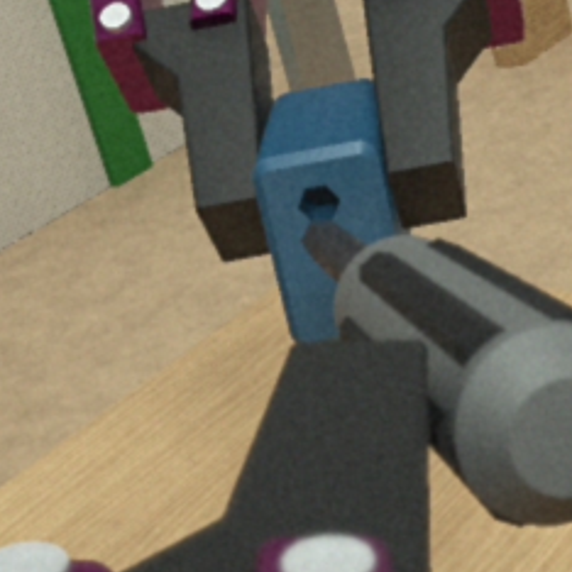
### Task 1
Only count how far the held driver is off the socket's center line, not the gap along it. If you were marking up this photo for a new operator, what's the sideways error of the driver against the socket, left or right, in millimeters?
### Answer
Right, 1.0 mm
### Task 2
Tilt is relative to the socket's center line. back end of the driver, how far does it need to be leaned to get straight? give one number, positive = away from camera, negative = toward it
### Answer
+15.3°
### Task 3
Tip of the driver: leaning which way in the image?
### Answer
Left
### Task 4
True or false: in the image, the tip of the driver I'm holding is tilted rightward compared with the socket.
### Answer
False
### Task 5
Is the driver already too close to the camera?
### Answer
No
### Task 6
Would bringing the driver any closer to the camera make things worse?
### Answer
No
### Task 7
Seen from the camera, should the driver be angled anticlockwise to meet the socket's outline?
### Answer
Yes
